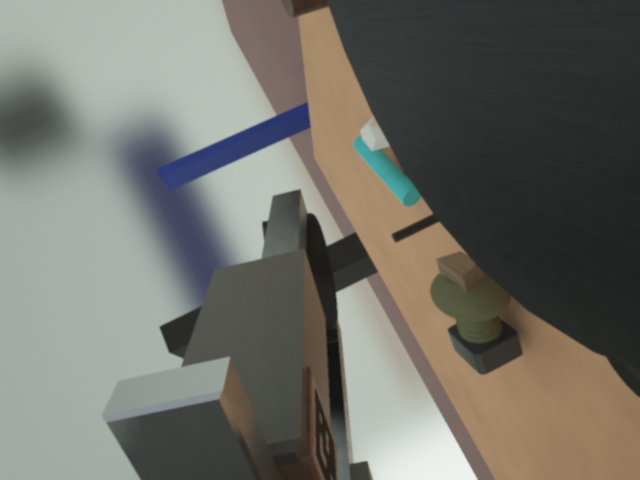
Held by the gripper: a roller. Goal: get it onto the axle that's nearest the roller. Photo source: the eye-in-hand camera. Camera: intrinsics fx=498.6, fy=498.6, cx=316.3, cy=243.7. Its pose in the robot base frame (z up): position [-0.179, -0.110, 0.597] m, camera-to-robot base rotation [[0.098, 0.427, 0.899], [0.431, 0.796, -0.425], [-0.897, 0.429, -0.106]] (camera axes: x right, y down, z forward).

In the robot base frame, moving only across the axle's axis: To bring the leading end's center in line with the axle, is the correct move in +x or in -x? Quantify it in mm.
-x, 3.6 mm
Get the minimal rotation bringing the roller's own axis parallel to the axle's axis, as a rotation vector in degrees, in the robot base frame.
[-12, 8, 0]
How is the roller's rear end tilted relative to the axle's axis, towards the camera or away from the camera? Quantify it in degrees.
towards, 3°
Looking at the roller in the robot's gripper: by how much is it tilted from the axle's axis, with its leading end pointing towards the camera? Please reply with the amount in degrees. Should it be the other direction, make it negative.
-3
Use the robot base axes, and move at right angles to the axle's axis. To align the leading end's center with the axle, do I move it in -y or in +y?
+y
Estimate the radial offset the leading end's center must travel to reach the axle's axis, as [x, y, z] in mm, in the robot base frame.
[-3.6, 2.3, 0.0]
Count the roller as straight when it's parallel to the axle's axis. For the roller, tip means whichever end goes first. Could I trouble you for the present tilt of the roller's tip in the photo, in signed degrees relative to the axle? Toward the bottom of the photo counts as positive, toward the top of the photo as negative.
+15°
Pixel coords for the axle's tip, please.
(394, 238)
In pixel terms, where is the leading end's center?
(323, 270)
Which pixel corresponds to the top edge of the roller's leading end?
(311, 213)
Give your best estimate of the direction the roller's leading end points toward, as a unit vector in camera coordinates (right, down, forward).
[0.97, -0.19, 0.13]
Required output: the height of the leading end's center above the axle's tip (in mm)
27.8 mm
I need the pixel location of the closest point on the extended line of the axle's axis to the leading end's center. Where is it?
(325, 271)
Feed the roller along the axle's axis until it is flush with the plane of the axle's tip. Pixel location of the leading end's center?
(390, 237)
